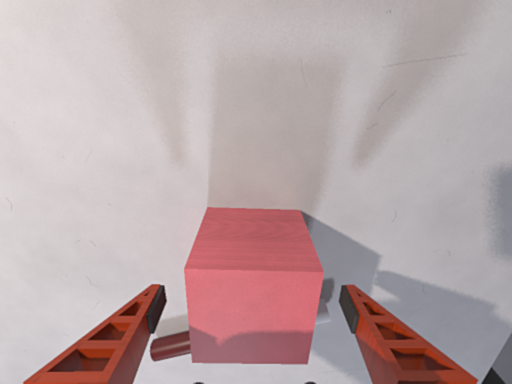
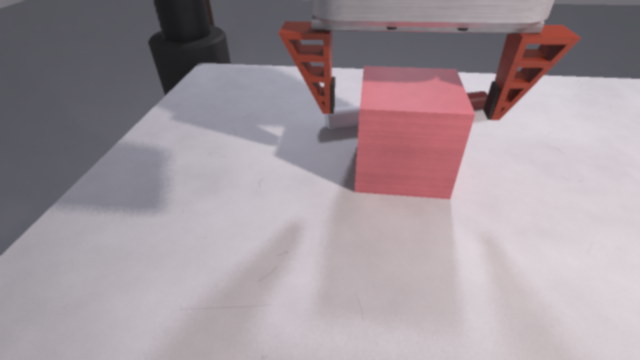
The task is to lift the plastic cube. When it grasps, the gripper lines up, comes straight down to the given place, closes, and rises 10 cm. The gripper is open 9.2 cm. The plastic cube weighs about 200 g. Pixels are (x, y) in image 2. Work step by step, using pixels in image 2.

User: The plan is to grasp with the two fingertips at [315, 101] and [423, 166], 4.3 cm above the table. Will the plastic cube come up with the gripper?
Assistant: Way in: clear.
The fingers overlap it by 1.8 cm from their tips.
They meet a corner or a slope.
That's too steep for friction to hold.
Answer: No.
